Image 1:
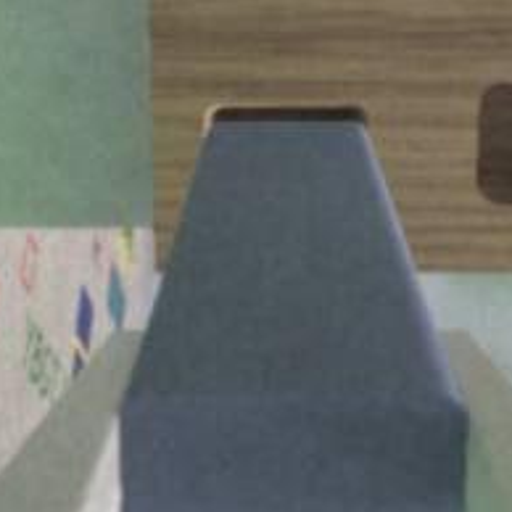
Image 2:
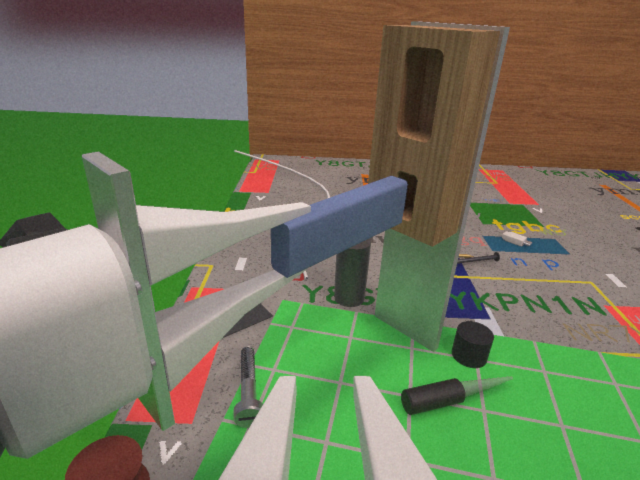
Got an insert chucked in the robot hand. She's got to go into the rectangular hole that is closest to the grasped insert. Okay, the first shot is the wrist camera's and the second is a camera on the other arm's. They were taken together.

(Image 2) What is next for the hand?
It's lined up and straight, so guide it straight in.
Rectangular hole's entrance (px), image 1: (286, 144)
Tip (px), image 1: (286, 159)
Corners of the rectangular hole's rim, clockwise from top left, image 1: (209, 108), (363, 108), (362, 180), (210, 180)
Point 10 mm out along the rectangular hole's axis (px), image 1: (286, 159)
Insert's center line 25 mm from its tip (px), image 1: (287, 205)
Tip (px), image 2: (395, 200)
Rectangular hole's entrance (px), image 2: (404, 196)
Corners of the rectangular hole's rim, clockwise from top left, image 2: (397, 171), (417, 177), (410, 220), (392, 213)
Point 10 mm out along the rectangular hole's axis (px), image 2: (394, 200)
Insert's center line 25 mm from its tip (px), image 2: (369, 211)
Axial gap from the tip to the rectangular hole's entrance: 9 mm
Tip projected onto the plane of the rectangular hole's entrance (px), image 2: (404, 196)
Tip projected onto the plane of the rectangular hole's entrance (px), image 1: (286, 145)
